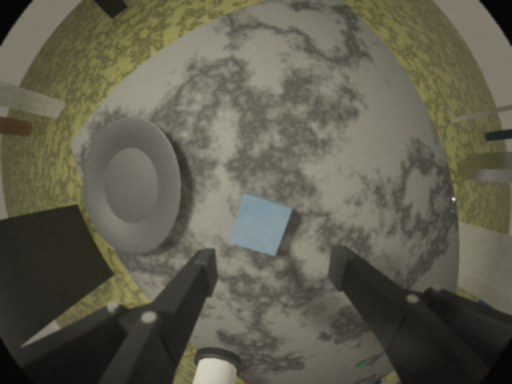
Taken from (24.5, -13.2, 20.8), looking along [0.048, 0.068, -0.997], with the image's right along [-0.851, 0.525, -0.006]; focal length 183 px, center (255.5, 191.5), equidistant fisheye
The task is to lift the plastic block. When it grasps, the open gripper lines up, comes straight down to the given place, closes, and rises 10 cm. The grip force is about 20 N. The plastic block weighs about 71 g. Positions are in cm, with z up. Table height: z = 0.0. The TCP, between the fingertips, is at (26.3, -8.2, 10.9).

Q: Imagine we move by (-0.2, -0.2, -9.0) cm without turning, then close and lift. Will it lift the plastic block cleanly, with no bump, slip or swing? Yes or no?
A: No

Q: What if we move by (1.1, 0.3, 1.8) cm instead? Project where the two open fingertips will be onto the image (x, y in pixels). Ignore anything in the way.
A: (197, 291) and (324, 289)

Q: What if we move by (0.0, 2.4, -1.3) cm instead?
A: (240, 282) and (334, 276)
